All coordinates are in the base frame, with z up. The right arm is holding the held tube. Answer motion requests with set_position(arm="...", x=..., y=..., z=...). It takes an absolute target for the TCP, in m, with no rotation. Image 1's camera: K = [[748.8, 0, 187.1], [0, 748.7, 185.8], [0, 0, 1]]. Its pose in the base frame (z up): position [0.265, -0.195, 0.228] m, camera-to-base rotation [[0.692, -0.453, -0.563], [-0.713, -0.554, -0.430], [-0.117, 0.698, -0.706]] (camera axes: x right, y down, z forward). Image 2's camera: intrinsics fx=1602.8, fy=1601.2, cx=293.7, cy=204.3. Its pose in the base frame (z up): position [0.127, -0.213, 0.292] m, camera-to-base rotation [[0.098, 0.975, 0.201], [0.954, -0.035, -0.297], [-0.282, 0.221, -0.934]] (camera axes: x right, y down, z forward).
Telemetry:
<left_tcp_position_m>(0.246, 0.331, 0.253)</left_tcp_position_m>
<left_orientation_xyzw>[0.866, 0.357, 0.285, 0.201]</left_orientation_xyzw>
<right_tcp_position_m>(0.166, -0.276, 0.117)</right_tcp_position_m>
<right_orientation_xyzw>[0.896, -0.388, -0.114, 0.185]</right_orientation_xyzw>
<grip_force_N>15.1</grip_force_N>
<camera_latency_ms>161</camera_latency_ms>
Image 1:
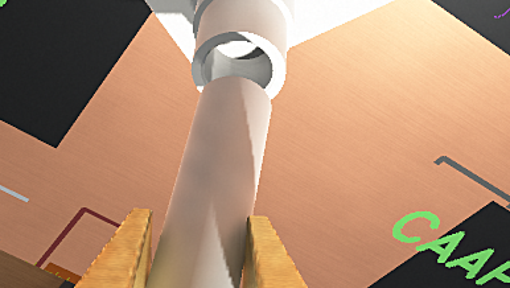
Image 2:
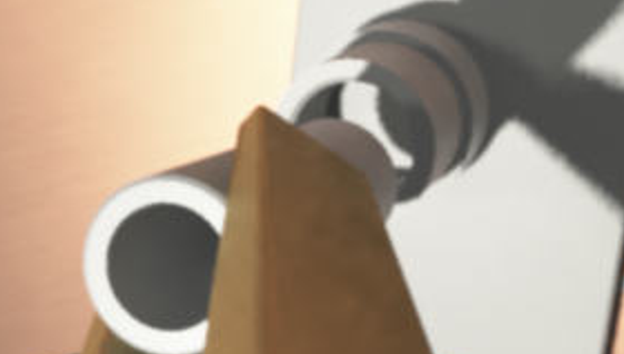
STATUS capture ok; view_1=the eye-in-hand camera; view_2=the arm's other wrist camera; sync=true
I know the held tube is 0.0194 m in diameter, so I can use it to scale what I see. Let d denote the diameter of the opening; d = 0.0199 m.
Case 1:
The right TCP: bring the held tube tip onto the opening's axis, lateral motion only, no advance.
set_position(arm="right", x=0.164, y=-0.278, z=0.117)

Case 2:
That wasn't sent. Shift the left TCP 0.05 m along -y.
set_position(arm="left", x=0.246, y=0.281, z=0.253)
